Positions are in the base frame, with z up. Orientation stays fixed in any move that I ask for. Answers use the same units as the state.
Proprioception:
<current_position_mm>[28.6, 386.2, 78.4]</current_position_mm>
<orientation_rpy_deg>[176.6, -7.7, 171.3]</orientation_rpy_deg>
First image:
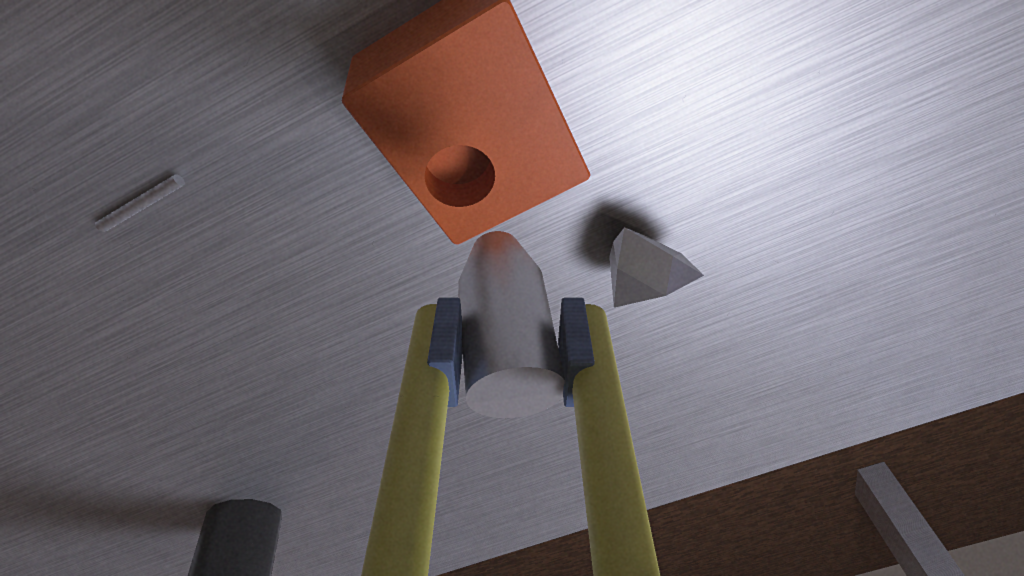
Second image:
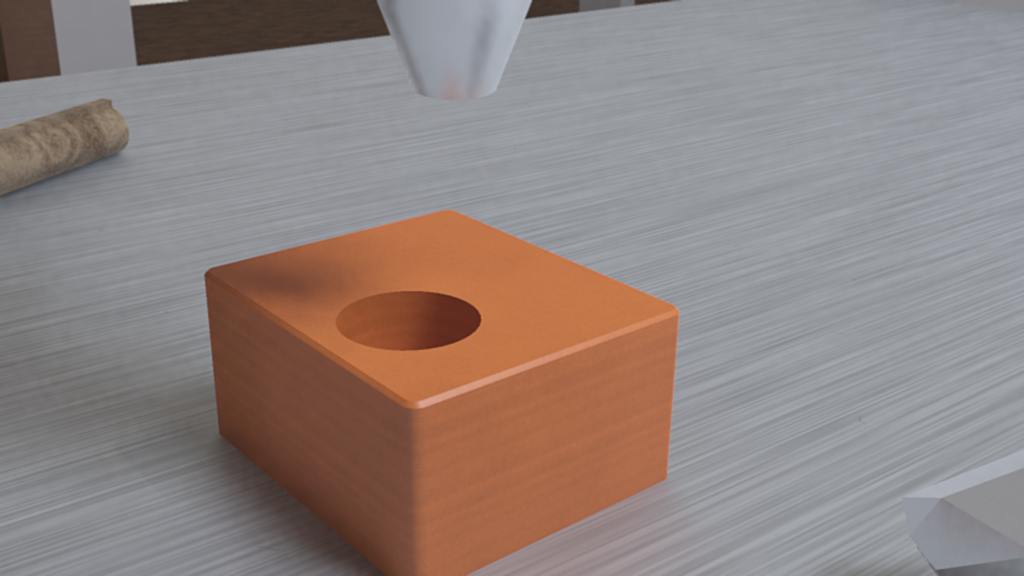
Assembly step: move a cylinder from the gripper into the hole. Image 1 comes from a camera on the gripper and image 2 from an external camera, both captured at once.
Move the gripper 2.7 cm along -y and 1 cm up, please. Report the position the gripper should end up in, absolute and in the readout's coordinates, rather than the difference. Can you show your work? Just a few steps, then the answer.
Now at [28.6, 386.2, 78.4]
Move by [0.0, -27.0, 10.0]
x: 28.6 + 0.0 = 28.6
y: 386.2 - 27.0 = 359.2
z: 78.4 + 10.0 = 88.4
So: [28.6, 359.2, 88.4]
